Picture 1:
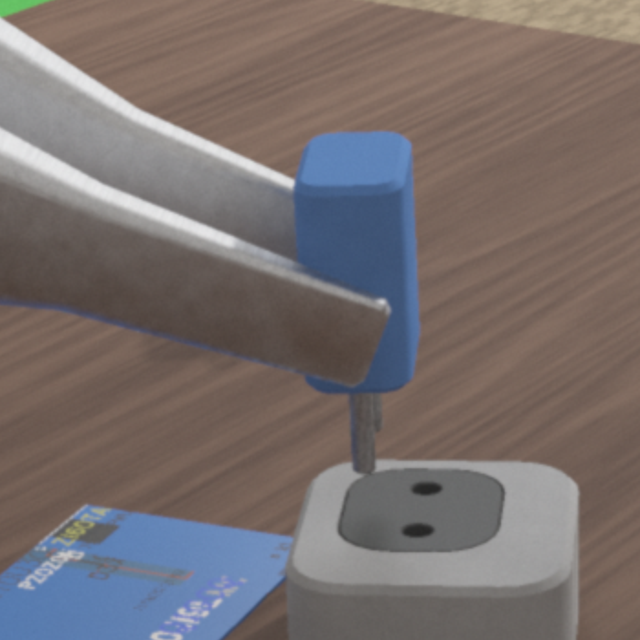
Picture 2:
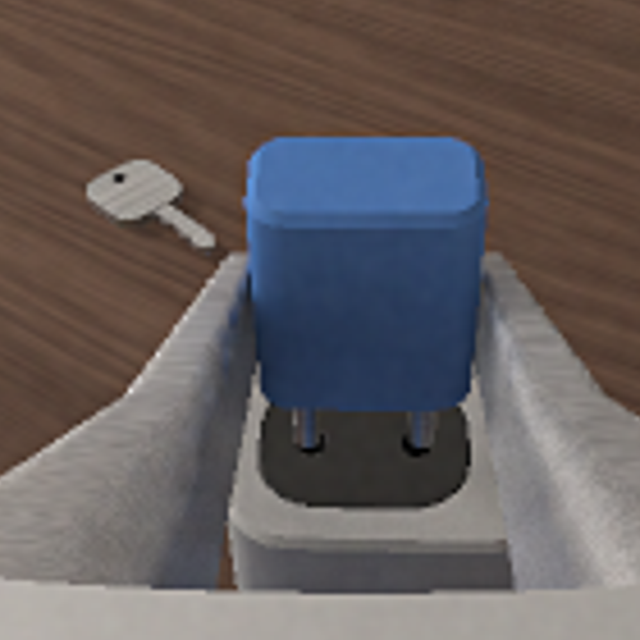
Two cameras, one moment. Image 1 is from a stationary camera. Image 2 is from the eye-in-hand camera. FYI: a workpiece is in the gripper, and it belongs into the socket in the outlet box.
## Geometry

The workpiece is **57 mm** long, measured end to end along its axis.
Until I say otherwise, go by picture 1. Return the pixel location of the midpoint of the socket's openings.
[421, 509]
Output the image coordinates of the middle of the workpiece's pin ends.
[368, 450]
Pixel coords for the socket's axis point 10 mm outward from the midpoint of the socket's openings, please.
[420, 460]
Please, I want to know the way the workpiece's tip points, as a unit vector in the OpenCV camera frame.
[0.05, 0.90, 0.42]
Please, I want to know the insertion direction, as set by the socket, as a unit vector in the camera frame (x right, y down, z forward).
[0.03, 0.91, 0.42]
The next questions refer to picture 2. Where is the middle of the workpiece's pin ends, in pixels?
[364, 440]
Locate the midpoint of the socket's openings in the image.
[364, 442]
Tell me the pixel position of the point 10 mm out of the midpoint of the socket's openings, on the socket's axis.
[364, 405]
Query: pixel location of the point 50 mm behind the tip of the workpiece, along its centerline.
[366, 211]
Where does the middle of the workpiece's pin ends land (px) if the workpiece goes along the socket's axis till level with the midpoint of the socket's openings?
[364, 484]
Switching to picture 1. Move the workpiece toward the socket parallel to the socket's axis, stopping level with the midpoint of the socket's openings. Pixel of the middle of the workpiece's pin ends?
[370, 509]
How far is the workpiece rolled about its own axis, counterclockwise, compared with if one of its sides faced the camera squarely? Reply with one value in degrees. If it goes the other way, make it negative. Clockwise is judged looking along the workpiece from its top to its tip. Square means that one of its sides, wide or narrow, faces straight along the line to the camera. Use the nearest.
-5
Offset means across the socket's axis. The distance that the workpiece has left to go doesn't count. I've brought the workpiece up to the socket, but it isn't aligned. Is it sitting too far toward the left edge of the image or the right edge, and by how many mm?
The left edge, 9.7 mm
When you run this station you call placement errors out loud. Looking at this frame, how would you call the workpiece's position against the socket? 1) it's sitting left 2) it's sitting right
1
